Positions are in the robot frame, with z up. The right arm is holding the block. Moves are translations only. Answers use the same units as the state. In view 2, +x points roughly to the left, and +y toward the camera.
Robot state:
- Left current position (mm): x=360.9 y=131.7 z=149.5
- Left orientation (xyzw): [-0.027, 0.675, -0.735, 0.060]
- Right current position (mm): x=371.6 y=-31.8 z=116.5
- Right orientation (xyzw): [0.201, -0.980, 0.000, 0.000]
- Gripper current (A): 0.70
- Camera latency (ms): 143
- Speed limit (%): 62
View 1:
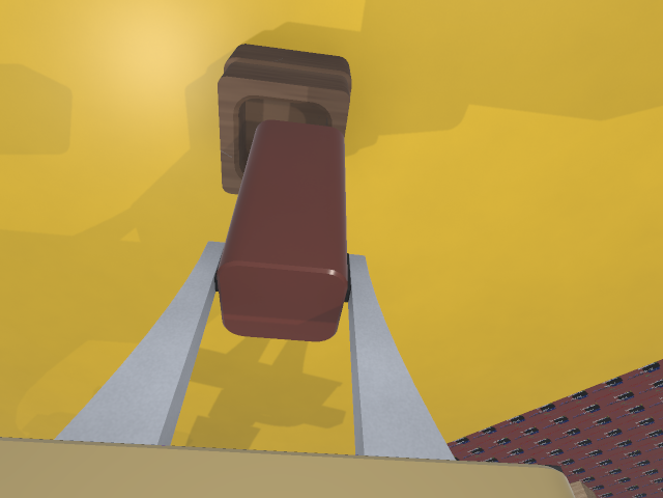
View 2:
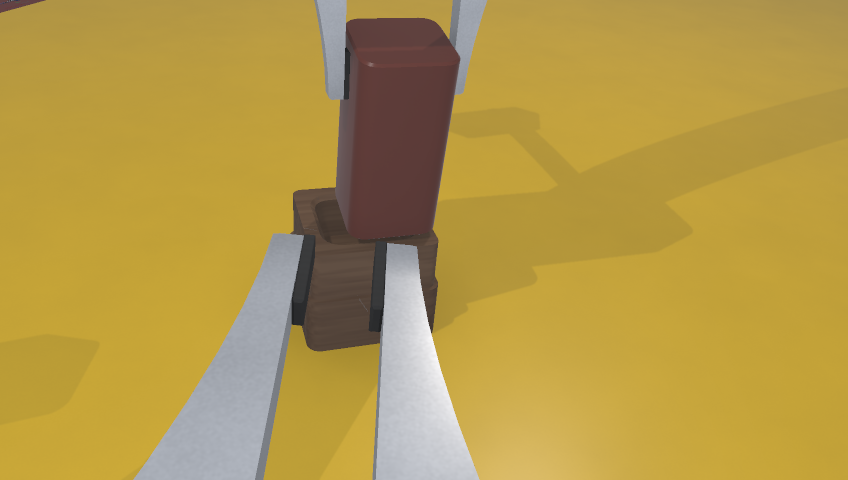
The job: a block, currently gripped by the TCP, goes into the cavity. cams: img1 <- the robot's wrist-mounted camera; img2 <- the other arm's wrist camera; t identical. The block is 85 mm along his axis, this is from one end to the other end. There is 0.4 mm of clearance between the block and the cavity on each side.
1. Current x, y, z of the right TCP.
x=371.6 y=-31.8 z=116.5

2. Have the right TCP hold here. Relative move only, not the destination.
x=0.0 y=0.0 z=0.0

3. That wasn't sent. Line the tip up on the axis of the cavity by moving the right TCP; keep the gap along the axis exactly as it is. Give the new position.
x=381.0 y=-32.2 z=116.5
